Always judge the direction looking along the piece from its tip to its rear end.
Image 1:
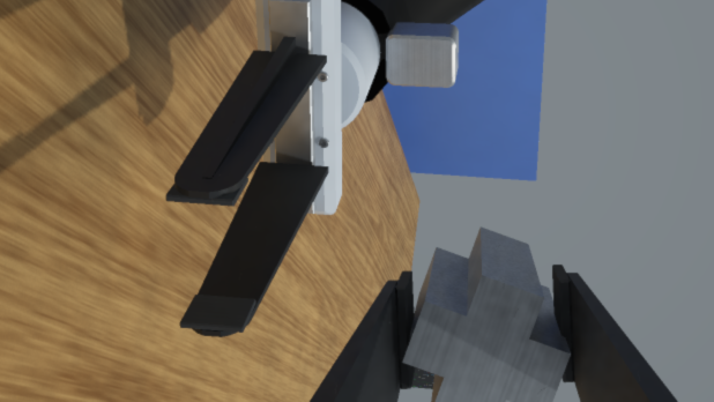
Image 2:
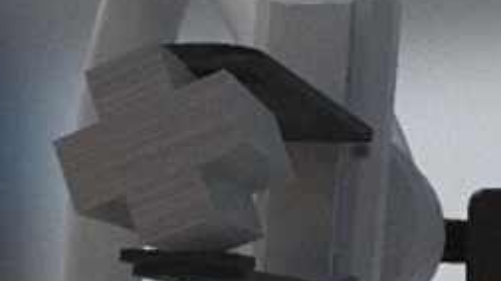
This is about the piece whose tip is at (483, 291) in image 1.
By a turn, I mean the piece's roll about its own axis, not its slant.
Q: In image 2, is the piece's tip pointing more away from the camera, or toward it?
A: Toward

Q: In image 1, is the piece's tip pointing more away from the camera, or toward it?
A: Away

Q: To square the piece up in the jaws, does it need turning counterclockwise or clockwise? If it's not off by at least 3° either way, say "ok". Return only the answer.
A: Clockwise
